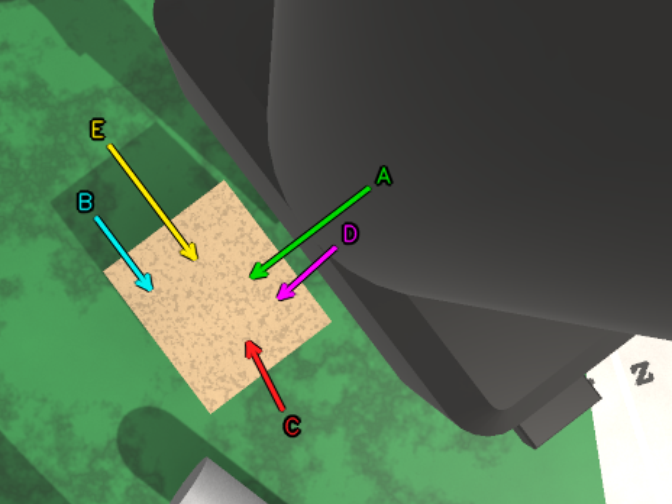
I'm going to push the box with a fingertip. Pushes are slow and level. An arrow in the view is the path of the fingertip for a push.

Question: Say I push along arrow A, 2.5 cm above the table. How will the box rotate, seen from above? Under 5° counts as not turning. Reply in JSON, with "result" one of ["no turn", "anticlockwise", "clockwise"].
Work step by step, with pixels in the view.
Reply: The push goes from (368, 188) to (252, 276).
In the view, it goes mostly left.
The center of mass is at (220, 294).
The push's line passes through the center of mass.
Pushing left, through the center of mass, slides it with almost no turn.
Answer: {"result": "no turn"}
